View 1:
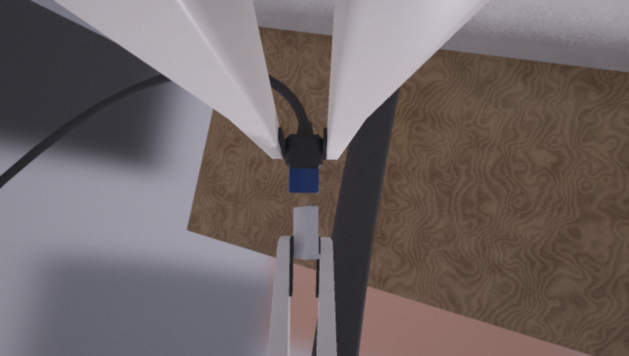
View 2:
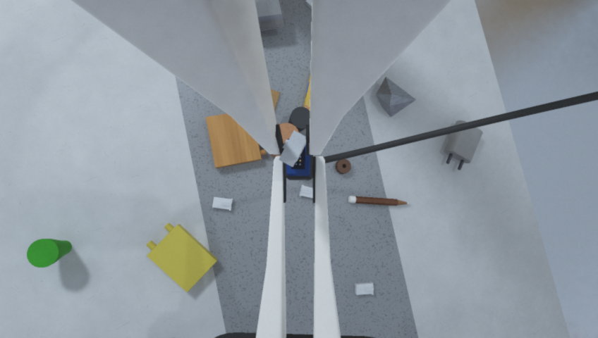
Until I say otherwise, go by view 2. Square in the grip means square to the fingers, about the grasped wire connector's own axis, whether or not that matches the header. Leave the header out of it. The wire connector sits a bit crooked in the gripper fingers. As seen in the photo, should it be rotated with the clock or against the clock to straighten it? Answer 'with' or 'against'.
against
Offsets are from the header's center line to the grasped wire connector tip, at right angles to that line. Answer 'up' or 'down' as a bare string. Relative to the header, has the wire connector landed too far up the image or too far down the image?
up
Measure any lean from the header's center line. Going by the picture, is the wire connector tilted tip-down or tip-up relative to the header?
tip-up
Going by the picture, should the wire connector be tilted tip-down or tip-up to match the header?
tip-down
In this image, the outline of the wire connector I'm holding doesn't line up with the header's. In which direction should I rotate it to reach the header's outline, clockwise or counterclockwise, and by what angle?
Counterclockwise, 27.5°.
